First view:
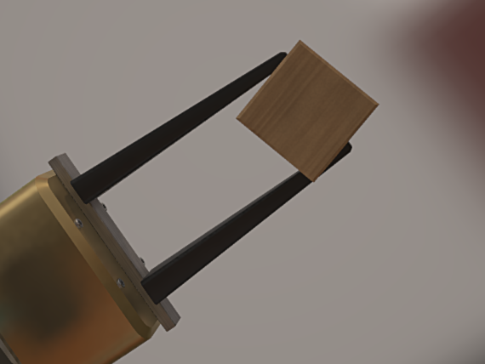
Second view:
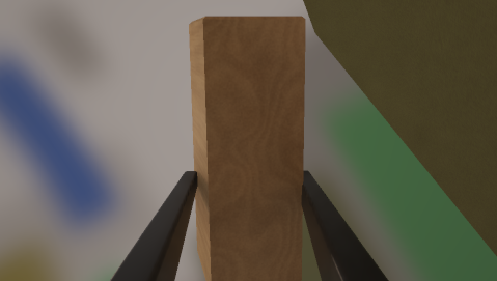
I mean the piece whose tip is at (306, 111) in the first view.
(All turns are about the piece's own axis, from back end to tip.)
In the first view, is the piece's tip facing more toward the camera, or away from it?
toward
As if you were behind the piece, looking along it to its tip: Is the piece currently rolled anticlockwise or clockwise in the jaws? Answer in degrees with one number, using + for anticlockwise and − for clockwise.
-16
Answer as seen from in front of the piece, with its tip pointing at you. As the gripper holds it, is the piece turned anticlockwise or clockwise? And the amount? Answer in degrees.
anticlockwise, 16 degrees
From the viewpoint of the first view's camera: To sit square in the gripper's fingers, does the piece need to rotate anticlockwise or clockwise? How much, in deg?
clockwise, 16 degrees
